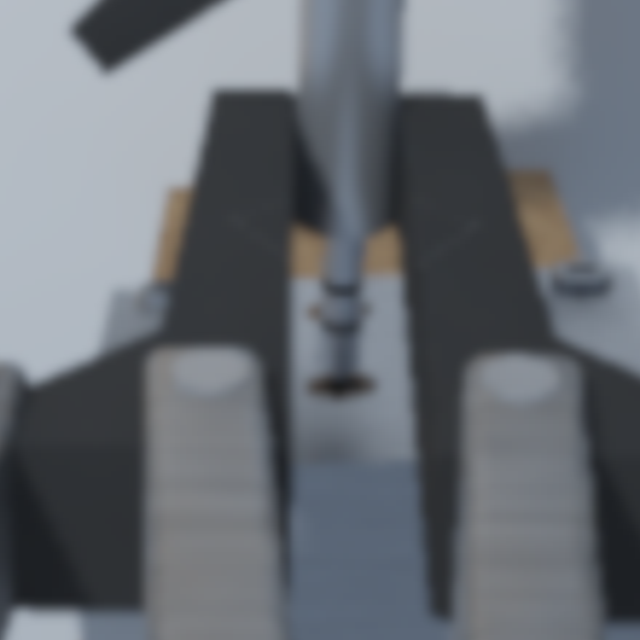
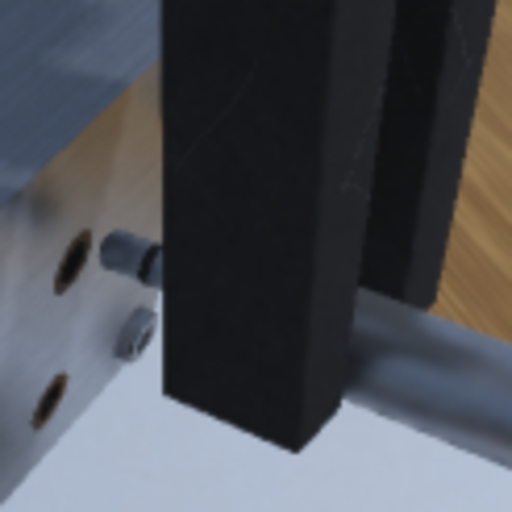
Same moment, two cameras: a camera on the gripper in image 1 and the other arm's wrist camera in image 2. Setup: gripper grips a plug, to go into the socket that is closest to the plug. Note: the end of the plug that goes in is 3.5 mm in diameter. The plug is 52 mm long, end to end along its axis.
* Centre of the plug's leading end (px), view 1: (339, 369)
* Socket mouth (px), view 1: (341, 385)
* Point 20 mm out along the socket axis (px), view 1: (330, 154)
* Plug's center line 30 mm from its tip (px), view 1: (351, 30)
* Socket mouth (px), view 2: (72, 262)
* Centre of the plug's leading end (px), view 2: (107, 246)
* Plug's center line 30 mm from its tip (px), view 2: (449, 382)
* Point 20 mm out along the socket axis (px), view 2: (284, 367)
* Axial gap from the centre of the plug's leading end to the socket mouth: 0.003 m
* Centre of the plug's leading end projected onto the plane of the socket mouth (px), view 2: (78, 232)
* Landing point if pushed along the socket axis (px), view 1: (341, 401)
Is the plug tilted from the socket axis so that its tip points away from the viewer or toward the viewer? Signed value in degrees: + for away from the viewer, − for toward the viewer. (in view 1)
+9
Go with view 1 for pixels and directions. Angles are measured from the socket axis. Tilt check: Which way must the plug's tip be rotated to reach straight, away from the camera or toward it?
The tip must be rotated 9° toward the camera.
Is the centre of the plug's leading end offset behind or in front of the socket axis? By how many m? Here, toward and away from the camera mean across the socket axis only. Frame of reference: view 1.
In front, 0.003 m
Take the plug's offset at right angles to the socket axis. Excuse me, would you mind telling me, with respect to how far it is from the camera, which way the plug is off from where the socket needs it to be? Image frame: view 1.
Too near the camera
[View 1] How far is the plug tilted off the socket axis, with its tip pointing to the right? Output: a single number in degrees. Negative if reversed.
-4
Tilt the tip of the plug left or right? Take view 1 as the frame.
Right
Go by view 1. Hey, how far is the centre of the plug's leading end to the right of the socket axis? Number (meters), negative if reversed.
0.000
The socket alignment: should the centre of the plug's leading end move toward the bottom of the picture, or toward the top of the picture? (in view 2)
Down
